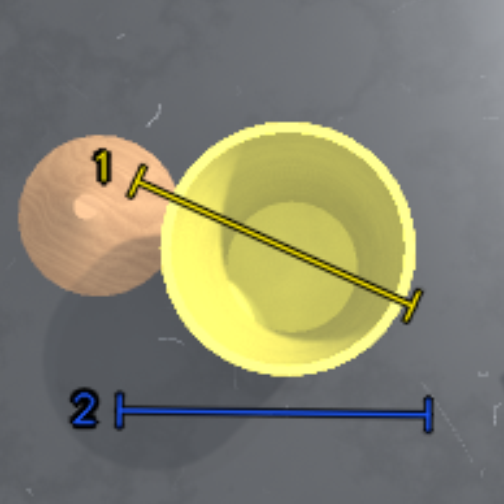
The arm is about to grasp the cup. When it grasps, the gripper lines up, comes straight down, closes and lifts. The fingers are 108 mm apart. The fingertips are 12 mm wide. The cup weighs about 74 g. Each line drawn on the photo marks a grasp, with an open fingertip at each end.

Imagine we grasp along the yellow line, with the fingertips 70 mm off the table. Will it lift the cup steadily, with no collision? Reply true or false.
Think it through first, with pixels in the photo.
Open fingertips: (137, 181) and (412, 305)
Way in: clear.
The fingers overlap it by 20 mm from their tips.
Width at the pads: 84 mm
Once gripped, the pads press on it about 10° from head-on.
Weight: about 74 g
Center of mass: (290, 259), 4 mm horizontally from the middle of where it's gripped
The pads can hold that.
Answer: true
